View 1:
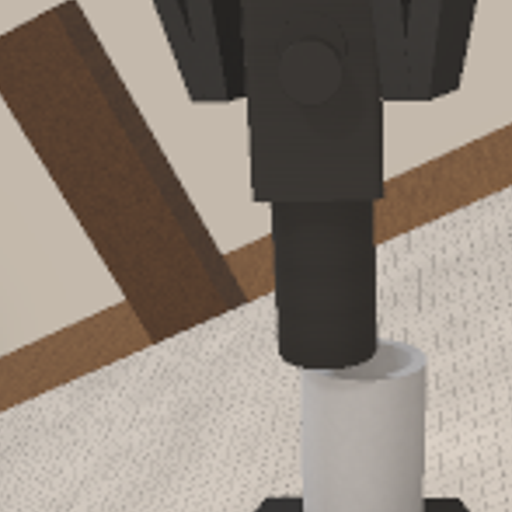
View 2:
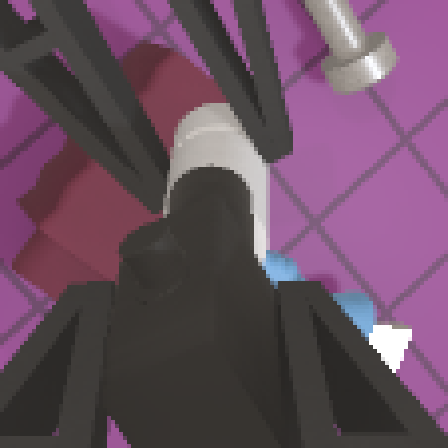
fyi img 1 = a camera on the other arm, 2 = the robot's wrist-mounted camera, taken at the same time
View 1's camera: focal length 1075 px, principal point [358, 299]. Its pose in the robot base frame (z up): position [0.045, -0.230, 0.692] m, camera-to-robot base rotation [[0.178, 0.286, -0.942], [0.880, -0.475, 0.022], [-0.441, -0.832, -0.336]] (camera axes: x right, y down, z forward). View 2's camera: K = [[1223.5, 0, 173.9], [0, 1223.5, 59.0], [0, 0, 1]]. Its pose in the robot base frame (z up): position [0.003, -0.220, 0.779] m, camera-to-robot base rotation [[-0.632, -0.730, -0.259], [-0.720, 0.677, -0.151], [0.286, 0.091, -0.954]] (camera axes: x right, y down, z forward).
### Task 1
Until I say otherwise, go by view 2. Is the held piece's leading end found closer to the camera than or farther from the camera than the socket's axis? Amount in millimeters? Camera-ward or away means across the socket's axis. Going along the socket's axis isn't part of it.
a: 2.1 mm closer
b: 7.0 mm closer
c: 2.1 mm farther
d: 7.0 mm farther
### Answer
b
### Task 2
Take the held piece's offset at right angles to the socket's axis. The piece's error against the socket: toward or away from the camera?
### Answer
Toward
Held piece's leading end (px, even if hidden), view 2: [210, 200]
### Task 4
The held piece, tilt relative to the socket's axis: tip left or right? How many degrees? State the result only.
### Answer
1 deg left
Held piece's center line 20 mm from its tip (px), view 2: [206, 303]
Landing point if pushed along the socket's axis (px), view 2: [212, 188]
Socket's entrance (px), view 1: [363, 358]
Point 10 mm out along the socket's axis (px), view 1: [364, 256]
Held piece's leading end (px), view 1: [328, 352]
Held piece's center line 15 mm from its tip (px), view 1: [321, 187]
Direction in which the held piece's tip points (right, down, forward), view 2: [0.05, -0.36, 0.93]
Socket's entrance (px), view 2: [212, 243]
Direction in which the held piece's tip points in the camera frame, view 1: [0.03, 0.95, 0.30]
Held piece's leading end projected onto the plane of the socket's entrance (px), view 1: [328, 381]
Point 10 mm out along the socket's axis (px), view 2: [208, 294]
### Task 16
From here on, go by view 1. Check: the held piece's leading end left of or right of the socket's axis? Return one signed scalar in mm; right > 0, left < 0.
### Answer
-3.3
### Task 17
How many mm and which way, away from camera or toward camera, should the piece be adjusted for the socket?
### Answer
6.2 mm away from the camera.
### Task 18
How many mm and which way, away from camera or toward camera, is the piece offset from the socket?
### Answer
6.2 mm toward the camera.
